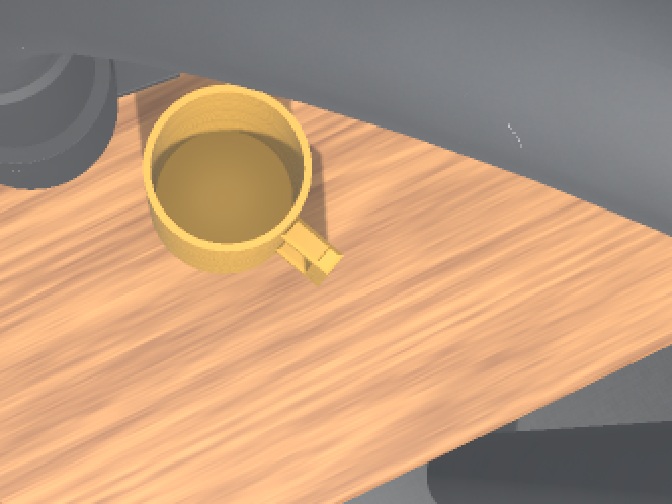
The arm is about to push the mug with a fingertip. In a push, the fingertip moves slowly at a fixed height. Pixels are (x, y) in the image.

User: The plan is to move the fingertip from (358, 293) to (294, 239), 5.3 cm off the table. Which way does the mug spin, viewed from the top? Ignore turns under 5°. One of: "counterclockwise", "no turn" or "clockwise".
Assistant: no turn
